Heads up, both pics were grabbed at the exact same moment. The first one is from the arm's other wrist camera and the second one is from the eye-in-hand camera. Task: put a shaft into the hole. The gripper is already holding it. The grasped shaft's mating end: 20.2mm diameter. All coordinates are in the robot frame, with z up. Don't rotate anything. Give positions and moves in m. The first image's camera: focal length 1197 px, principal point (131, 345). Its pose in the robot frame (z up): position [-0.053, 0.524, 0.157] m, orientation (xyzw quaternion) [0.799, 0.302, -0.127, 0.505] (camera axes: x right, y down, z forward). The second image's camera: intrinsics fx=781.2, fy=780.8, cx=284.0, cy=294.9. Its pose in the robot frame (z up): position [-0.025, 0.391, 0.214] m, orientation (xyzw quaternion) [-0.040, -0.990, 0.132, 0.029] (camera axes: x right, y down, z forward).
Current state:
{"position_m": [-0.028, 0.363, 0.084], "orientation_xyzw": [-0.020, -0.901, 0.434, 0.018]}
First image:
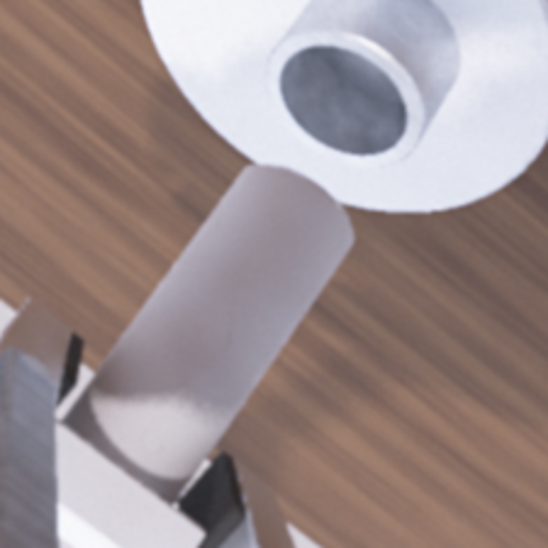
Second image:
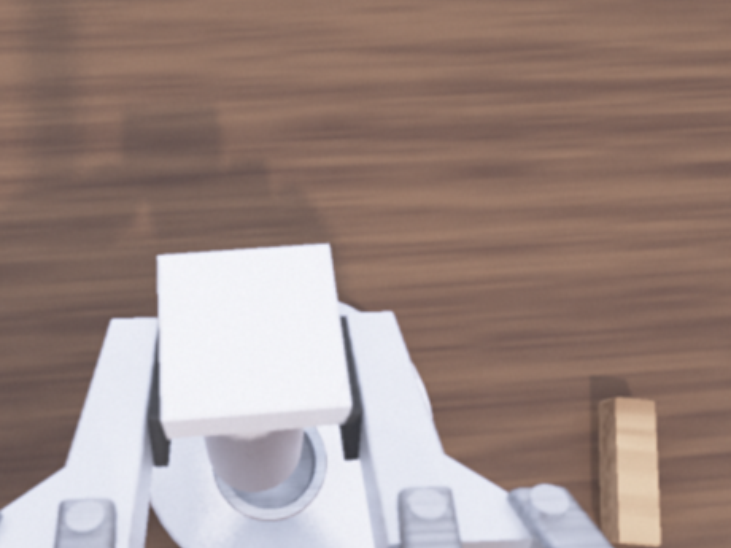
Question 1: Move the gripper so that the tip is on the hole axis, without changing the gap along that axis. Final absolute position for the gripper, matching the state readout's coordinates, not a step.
[-0.032, 0.365, 0.084]
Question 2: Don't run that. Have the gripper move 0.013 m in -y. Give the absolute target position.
[-0.028, 0.350, 0.084]
